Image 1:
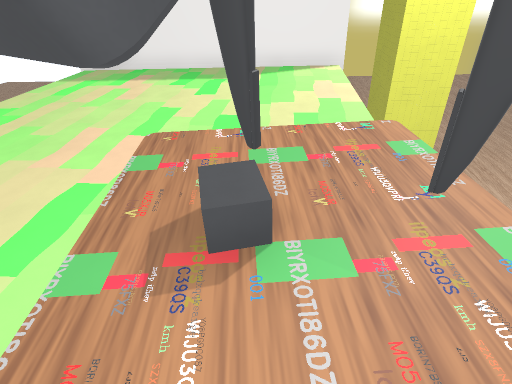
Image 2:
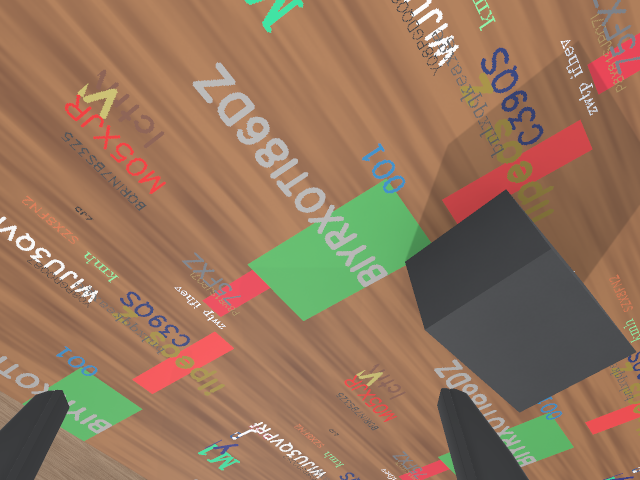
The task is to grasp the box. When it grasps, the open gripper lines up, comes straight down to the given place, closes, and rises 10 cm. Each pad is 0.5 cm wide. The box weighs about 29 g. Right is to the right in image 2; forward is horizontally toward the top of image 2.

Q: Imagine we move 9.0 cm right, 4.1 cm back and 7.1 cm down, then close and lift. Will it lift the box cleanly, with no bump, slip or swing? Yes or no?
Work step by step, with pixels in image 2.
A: Open fingertips: [420, 309] and [617, 309]
Their height above the table: 2.3 cm
Way in: clear.
The fingers overlap it by 1.6 cm from their tips.
Width at the pads: 6.5 cm
Once gripped, the pads press on it about 30° from head-on.
Weight: about 29 g
Center of mass: [512, 303], 0.1 cm horizontally from the middle of where it's gripped
The pads can hold that.
Answer: Yes
